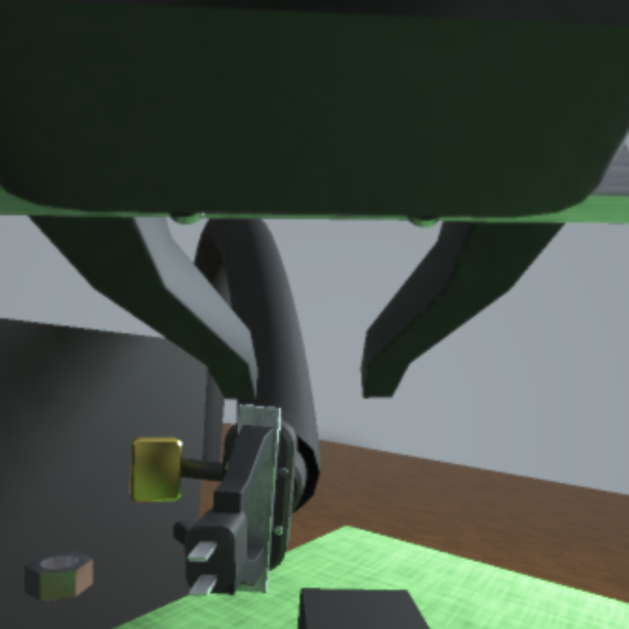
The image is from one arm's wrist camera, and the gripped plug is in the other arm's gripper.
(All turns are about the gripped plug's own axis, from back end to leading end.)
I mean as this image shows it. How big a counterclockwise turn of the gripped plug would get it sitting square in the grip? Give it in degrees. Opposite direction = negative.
-5
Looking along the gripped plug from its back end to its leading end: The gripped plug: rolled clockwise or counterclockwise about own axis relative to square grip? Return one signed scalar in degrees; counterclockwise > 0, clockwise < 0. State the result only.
-5
